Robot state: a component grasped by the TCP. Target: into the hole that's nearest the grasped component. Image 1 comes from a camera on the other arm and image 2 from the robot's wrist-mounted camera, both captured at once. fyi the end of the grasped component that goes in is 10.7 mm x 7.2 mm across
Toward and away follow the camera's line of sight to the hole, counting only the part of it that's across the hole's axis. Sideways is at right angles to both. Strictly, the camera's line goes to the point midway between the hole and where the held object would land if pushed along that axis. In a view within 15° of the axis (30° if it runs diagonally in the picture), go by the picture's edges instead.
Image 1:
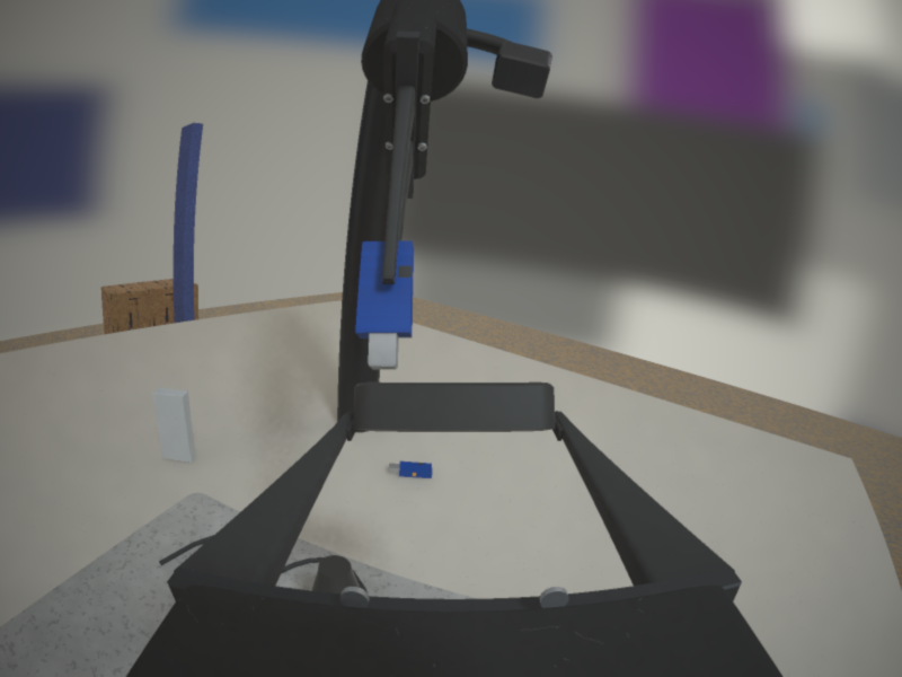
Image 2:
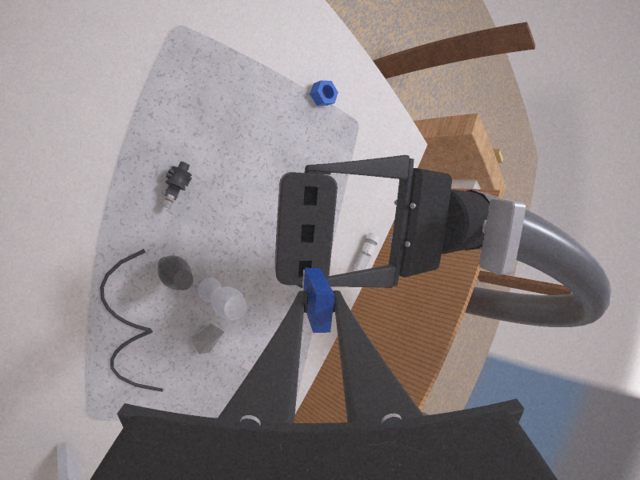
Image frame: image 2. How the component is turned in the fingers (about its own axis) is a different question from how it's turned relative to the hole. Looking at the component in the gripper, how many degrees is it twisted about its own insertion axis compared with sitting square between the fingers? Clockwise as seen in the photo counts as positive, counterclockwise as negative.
5°

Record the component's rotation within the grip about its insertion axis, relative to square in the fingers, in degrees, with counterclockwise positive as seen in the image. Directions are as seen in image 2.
-5°

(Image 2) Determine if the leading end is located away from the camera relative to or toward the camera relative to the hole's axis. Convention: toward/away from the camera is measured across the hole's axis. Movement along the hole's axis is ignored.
Away

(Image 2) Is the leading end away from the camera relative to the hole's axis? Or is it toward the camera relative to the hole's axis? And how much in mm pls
Away, 3.0 mm

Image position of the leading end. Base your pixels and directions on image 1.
(383, 367)

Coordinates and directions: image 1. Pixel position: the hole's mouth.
(389, 387)

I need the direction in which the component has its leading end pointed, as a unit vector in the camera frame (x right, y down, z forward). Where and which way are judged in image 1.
[0.00, 0.97, -0.23]

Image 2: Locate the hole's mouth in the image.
(305, 269)

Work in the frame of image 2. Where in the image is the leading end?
(308, 277)

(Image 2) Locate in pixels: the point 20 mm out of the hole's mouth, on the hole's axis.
(309, 280)

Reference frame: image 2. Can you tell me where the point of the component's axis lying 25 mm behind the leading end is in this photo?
(314, 292)

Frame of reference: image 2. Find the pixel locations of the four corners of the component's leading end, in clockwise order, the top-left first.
(303, 270), (313, 270), (312, 284), (302, 284)

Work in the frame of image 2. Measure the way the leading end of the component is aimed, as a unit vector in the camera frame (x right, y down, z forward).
[-0.18, -0.24, 0.95]

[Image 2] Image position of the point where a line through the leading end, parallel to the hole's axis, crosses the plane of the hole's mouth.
(306, 273)

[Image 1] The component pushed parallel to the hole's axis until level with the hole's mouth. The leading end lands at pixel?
(382, 387)

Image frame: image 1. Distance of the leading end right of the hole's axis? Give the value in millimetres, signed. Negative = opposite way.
-2.9

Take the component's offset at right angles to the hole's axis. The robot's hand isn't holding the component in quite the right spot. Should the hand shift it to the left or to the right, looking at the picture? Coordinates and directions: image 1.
It should shift it to the right.
